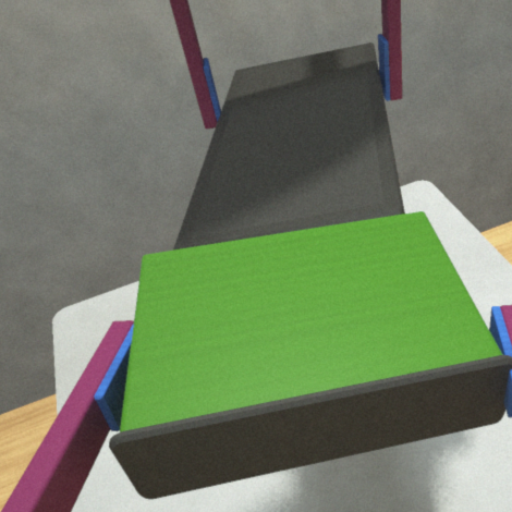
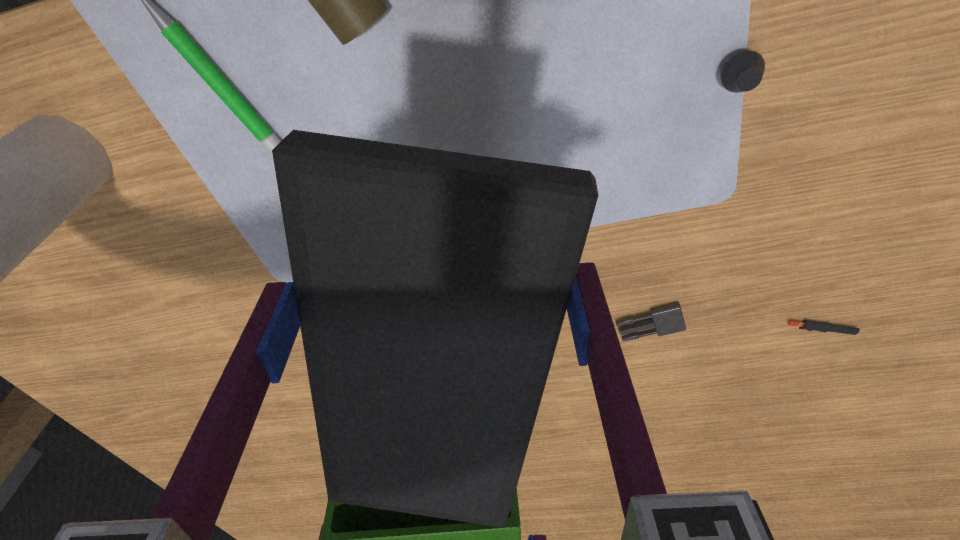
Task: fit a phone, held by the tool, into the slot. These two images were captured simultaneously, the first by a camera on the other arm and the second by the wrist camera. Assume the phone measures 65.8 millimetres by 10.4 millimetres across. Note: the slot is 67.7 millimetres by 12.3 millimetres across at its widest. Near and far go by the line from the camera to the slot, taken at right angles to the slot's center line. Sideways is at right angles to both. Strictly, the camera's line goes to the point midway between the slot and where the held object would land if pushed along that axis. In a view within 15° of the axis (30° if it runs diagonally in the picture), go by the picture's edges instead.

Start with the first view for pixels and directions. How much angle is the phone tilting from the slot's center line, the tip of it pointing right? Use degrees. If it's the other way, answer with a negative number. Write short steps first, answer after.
Tip at [290, 246]
50 mm back along its center line: [297, 159]
If it were straight, that would be at [273, 161]
The difference has a component of 24.8 px right
At about 2.91 px/mm, that's 24.8 / 2.91 = 8.5 mm
Its tail end leans asin(8.5 / 50) = 10° that way, so its tip points left
So: -10

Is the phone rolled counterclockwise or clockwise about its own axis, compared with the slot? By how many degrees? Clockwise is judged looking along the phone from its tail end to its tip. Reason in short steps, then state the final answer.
Across its tip, its midline runs from [182, 265] to [402, 226]
Matched to the slot, that would run from [176, 253] to [403, 240]
So it's rolled about 8° clockwise
So: 8° clockwise

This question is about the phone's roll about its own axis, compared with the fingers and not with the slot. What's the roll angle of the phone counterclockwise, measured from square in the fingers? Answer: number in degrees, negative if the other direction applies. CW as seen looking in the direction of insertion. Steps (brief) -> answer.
Across its tip, its midline runs from [182, 265] to [402, 226]
Square in the fingers, that would run from [177, 255] to [403, 237]
So it's rolled about 7° clockwise
So: -7
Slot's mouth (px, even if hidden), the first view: [292, 259]
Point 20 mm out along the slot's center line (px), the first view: [284, 218]
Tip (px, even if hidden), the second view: [418, 502]
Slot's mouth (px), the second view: [421, 510]
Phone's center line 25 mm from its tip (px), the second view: [420, 465]
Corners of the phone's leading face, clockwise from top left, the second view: [338, 480], [503, 505], [502, 525], [332, 499]
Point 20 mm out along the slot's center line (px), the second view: [413, 482]
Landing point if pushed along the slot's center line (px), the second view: [421, 510]
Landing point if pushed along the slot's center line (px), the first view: [292, 259]
